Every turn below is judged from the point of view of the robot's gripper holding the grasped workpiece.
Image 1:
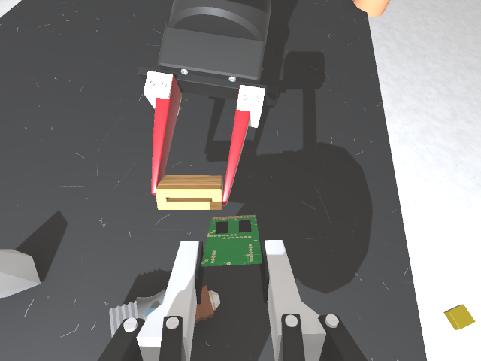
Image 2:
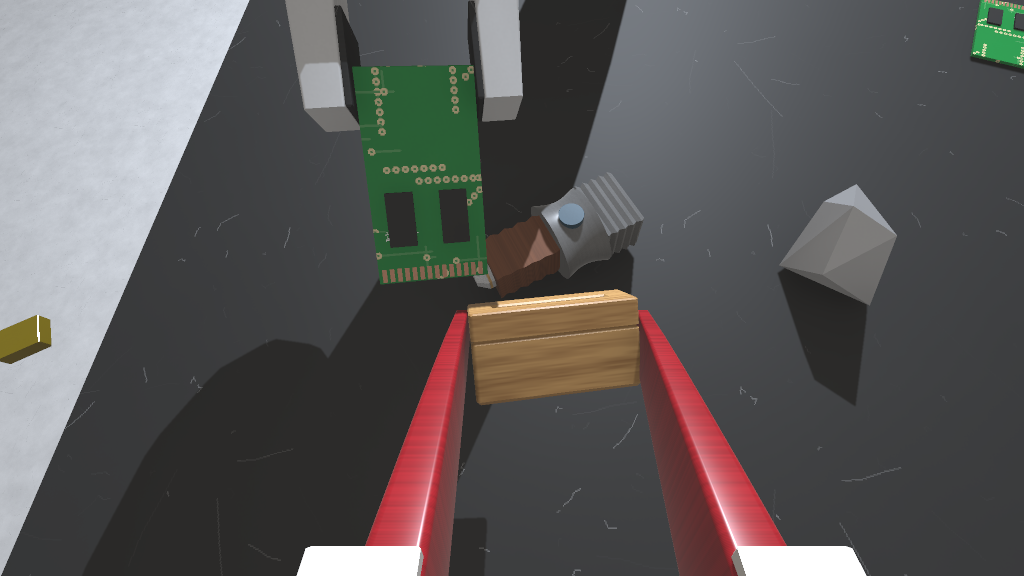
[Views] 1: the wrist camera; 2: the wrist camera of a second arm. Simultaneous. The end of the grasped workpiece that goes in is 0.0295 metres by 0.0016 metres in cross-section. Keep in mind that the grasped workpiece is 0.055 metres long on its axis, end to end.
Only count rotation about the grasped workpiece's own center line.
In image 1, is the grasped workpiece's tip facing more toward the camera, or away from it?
Away
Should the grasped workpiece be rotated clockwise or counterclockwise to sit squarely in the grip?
Clockwise
